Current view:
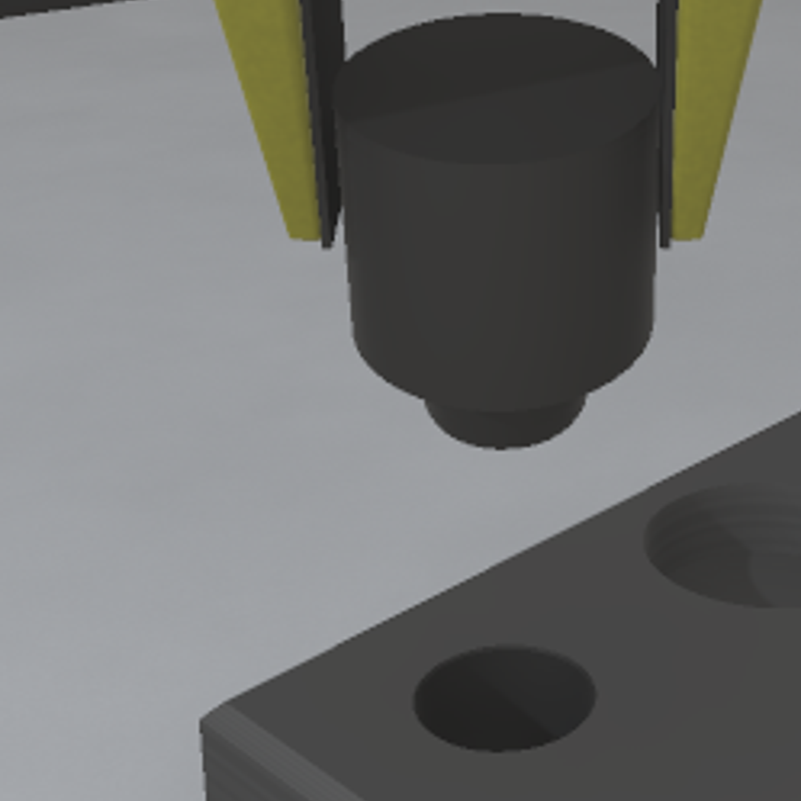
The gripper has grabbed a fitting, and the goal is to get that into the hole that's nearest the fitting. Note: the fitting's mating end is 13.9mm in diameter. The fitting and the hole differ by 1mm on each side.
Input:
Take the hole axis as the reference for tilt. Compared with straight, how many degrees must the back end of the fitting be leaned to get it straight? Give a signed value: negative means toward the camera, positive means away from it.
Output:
+15°
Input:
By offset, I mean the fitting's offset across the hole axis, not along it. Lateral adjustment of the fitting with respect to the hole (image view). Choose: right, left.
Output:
Left
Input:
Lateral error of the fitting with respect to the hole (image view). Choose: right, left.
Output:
Right
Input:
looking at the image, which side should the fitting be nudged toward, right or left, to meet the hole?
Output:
left
